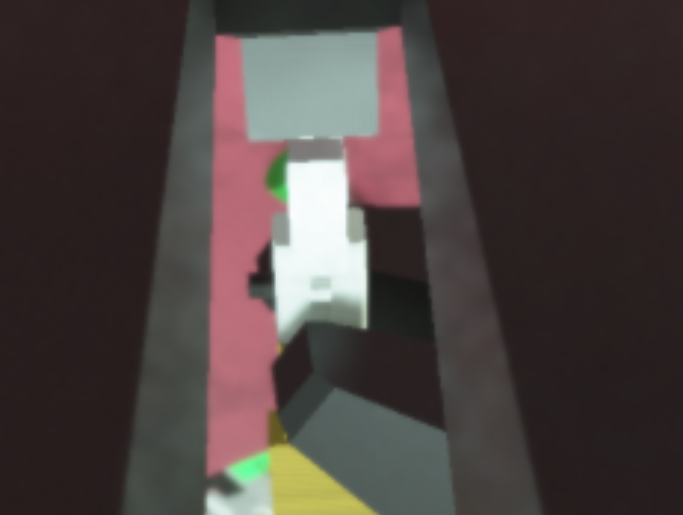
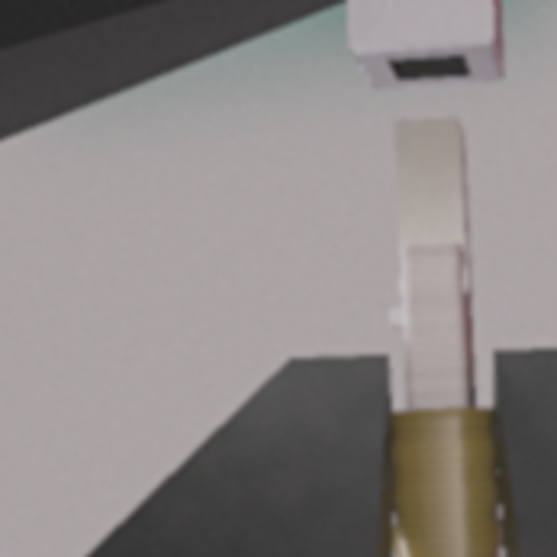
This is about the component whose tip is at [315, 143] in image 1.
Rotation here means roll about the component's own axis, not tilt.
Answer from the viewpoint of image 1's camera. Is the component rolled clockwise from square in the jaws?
Yes

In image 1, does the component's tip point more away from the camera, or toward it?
Toward

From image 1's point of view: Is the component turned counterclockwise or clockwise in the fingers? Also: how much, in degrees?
Clockwise, 6°
